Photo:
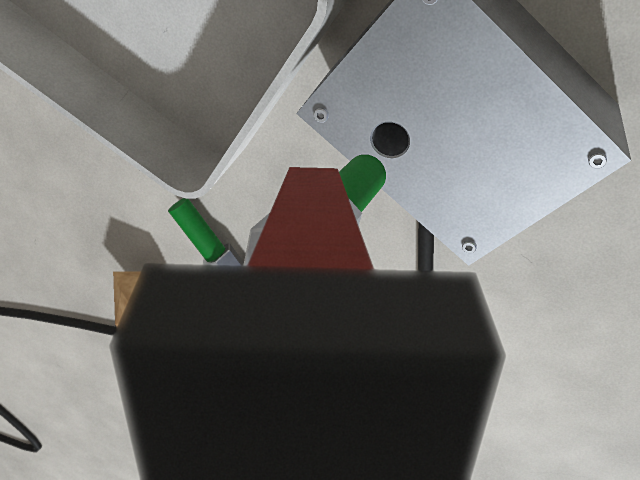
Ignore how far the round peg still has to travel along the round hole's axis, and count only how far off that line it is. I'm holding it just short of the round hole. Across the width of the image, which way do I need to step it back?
To the right.
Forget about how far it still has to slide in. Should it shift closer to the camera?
No
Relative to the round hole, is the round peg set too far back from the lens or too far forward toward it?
Too far forward toward the lens, 4.1 mm.
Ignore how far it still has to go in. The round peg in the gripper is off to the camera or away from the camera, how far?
To the camera, 4.1 mm.
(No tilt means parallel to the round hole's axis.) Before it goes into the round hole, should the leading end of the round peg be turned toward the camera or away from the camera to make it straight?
toward
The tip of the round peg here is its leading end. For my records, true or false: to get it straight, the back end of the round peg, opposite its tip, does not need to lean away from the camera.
False
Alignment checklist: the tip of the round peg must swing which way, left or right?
left
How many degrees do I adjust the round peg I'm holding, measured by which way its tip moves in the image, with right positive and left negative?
-8°
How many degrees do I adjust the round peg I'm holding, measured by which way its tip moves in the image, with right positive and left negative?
-8°
